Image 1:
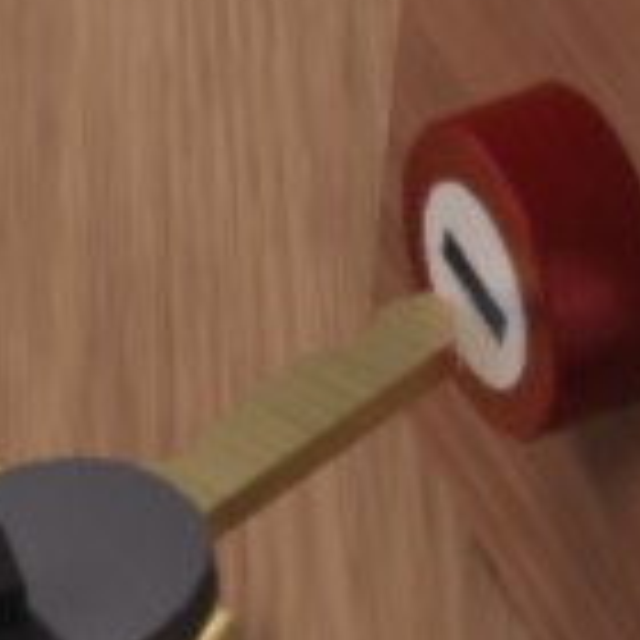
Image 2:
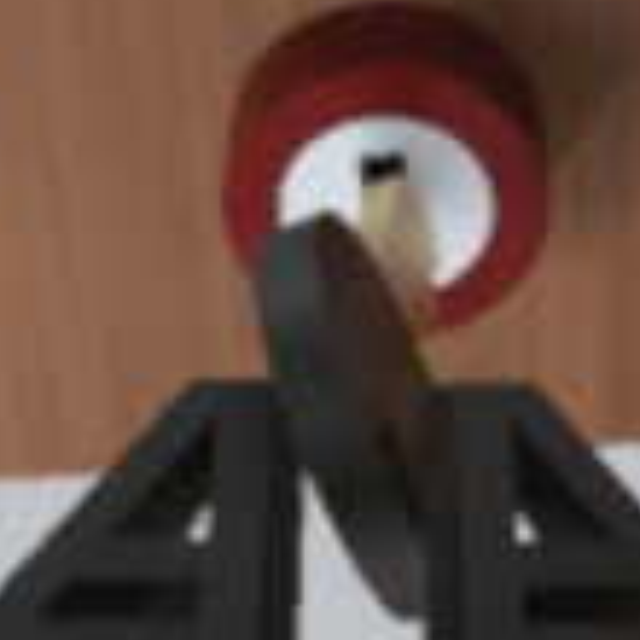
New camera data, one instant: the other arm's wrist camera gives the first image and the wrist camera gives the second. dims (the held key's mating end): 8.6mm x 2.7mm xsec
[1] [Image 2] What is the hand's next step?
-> Tilt the held key's tail end 3.7 degrees right and 16.6 degrees farther from the camera, pivoting on its tip. Turn it 19.8 degrees clockwise, as seen from its tail end. Move the held key 0.002 m left. Then guide it straight in.

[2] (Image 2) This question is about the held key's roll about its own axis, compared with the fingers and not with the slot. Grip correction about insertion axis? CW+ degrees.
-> +24.5°

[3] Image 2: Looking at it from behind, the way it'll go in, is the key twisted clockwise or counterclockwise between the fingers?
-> counterclockwise

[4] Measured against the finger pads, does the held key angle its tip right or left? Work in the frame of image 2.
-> Right

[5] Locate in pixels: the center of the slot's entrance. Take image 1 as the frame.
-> (474, 286)

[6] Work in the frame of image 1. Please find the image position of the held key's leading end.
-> (444, 313)

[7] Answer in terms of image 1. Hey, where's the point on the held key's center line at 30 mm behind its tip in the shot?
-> (117, 537)

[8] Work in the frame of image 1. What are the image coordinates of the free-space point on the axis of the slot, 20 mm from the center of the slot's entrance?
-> (212, 382)

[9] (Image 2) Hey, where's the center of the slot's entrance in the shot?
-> (386, 210)

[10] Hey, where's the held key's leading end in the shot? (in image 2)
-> (412, 226)

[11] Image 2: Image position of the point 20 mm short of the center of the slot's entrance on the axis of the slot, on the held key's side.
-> (384, 382)

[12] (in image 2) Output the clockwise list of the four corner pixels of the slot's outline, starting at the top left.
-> (356, 154), (405, 151), (414, 264), (368, 267)

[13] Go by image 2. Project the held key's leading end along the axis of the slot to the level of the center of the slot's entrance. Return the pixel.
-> (411, 209)

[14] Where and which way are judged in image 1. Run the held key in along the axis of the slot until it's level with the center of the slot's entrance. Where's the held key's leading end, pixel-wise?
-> (471, 303)
